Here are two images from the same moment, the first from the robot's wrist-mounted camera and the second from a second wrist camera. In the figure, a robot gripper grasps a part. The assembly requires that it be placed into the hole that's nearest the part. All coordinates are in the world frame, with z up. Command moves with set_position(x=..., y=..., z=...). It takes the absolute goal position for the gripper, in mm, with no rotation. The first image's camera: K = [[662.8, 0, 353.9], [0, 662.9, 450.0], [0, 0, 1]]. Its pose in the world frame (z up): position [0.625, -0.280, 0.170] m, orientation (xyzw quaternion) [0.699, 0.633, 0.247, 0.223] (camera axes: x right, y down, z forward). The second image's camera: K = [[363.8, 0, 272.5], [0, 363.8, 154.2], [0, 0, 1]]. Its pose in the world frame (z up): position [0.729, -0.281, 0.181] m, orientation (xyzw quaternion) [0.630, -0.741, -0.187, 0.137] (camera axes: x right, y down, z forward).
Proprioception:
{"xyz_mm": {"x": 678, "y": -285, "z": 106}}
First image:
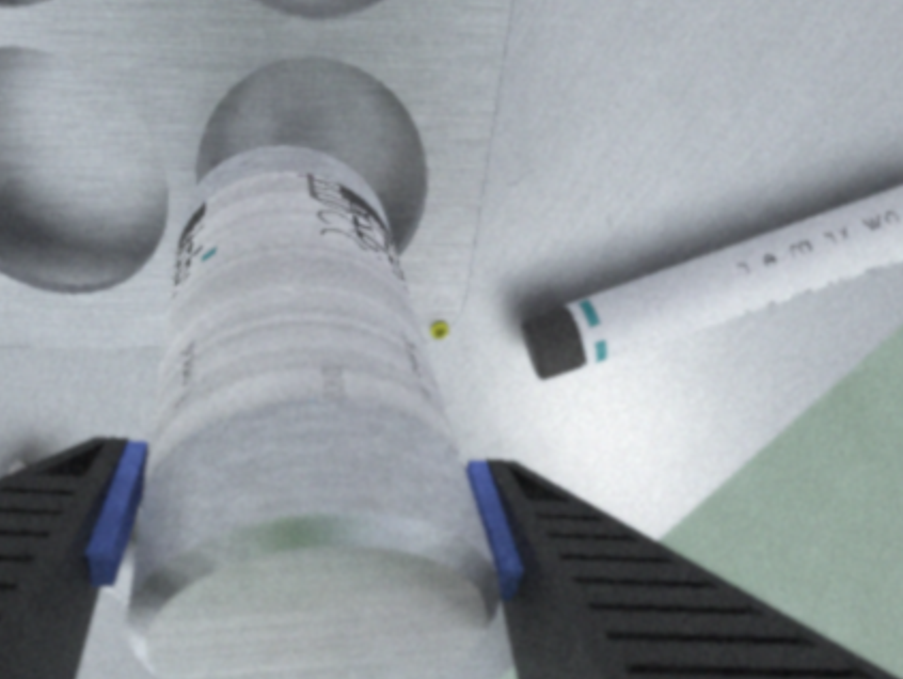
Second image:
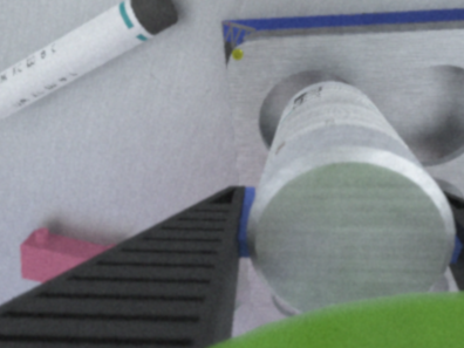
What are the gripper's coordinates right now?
{"x": 678, "y": -285, "z": 106}
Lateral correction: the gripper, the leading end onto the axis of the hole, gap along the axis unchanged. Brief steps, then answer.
Now at {"x": 678, "y": -285, "z": 106}
Move by {"x": -4, "y": 6, "z": 0}
x: 678 - 4 = 674
y: -285 + 6 = -279
z: 106 + 0 = 106
Answer: set_position(x=674, y=-279, z=106)
